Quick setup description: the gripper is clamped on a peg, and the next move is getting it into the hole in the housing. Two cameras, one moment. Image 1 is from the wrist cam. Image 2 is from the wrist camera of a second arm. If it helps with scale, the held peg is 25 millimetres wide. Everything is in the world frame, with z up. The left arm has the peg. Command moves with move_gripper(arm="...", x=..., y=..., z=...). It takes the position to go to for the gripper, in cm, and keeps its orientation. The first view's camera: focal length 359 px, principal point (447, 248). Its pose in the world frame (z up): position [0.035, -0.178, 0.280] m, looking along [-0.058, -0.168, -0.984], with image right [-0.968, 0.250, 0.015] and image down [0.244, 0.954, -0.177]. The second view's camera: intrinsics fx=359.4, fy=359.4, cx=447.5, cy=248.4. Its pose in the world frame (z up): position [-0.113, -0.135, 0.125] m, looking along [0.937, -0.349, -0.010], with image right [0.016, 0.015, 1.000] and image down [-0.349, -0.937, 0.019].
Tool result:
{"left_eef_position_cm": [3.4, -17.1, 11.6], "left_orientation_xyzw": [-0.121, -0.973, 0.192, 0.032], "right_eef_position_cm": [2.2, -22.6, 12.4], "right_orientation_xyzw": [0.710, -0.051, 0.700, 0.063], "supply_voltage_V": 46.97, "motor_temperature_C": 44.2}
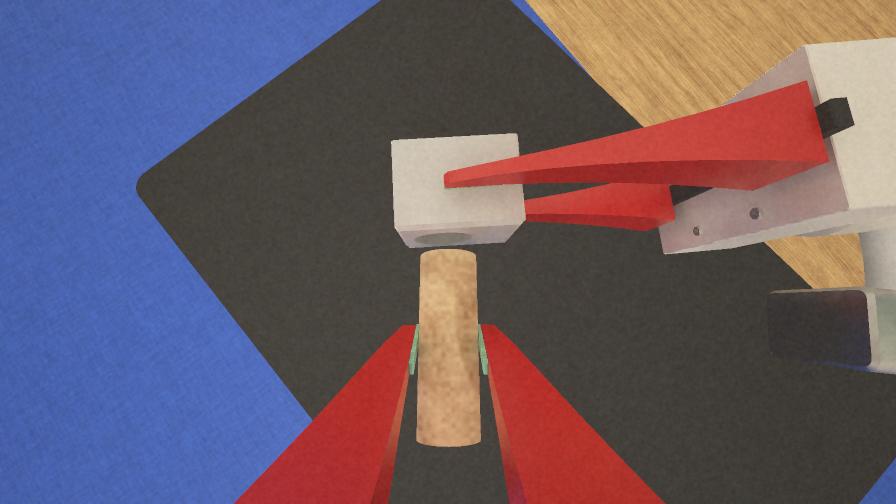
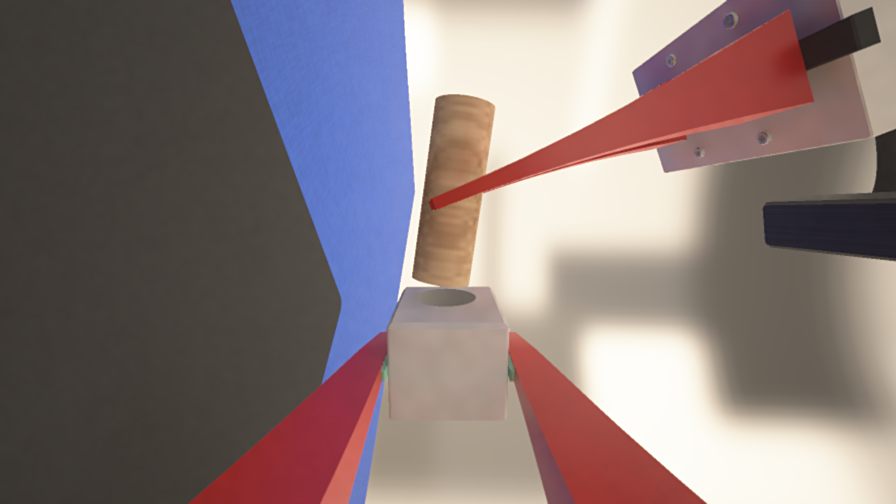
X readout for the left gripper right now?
3.4
